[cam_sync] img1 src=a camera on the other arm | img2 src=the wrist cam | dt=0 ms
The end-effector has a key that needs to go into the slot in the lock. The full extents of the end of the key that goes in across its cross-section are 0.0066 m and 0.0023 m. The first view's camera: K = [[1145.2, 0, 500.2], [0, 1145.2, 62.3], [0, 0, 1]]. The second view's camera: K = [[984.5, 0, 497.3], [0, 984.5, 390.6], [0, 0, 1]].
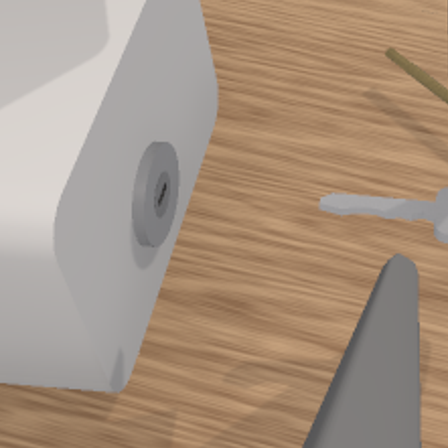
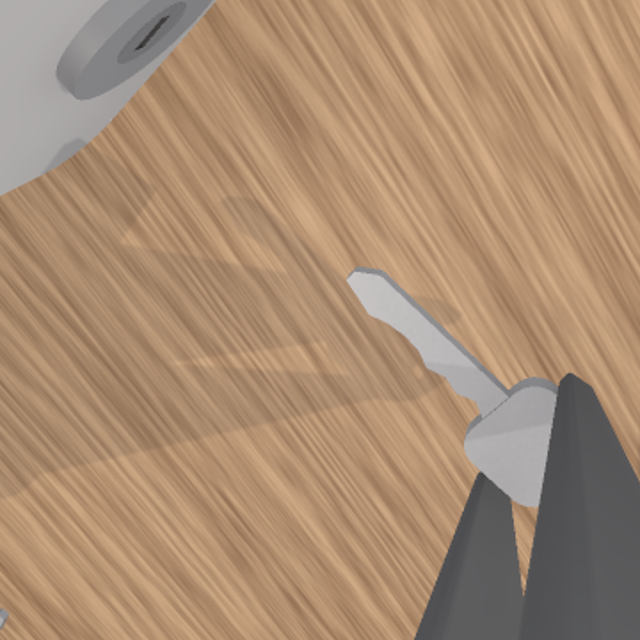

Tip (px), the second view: (351, 273)
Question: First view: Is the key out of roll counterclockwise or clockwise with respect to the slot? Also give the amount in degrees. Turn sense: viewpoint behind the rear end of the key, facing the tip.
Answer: 9.3° clockwise
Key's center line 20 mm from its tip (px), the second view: (447, 362)
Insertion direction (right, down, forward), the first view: [-1.00, -0.07, 0.03]
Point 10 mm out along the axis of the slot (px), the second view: (203, 90)
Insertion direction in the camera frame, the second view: [-0.64, -0.72, -0.25]
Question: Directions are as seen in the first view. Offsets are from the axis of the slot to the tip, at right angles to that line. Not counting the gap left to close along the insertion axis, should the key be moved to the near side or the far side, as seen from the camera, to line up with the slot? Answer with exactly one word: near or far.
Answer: far
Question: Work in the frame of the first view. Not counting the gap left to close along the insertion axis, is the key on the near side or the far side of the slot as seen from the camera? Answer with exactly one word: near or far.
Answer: near
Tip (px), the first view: (319, 203)
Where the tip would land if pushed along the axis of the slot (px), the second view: (140, 39)
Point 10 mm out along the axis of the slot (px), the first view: (199, 197)
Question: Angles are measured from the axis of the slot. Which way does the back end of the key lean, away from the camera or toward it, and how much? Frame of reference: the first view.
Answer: Away from the camera, 5.3 degrees.
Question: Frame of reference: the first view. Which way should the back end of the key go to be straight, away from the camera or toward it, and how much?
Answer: Toward the camera, 5.3 degrees.
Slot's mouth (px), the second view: (152, 33)
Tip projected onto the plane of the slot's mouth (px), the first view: (160, 191)
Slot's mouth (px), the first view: (162, 194)
